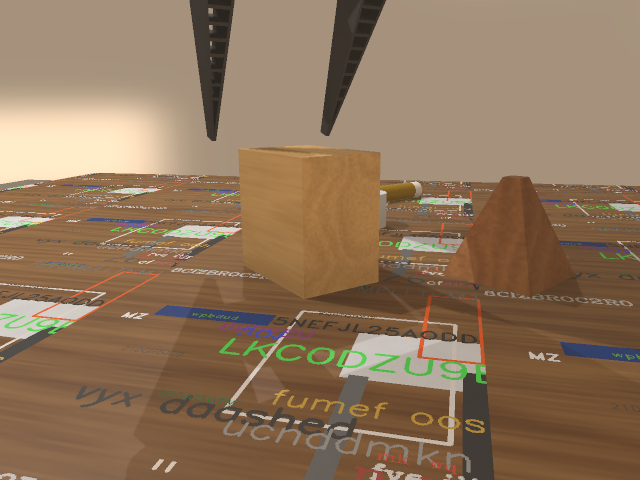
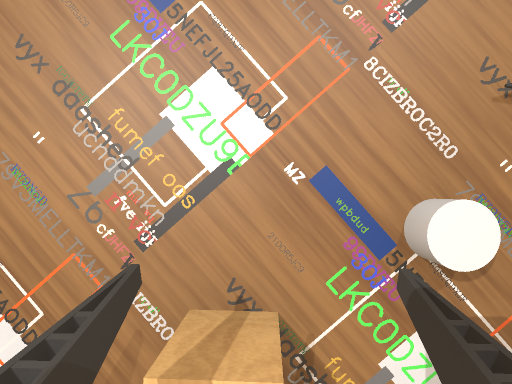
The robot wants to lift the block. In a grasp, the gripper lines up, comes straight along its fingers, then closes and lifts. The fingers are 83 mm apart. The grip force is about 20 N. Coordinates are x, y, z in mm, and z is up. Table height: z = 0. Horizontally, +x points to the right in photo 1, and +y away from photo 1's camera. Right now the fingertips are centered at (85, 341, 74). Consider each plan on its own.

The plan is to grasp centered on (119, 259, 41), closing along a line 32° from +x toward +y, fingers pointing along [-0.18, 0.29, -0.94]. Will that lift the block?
Yes.

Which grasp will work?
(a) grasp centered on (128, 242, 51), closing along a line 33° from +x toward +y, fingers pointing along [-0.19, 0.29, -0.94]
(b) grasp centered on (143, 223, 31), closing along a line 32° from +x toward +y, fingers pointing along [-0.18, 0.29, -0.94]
(a)

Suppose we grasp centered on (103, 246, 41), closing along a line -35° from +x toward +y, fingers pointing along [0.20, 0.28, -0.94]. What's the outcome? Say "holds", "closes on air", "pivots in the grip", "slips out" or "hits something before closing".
slips out

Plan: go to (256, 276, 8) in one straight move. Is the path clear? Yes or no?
No

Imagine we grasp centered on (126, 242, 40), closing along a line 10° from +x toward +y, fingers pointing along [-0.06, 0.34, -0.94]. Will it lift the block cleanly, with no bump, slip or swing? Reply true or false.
false

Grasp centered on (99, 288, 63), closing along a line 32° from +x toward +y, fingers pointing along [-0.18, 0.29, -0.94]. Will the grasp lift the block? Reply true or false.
true
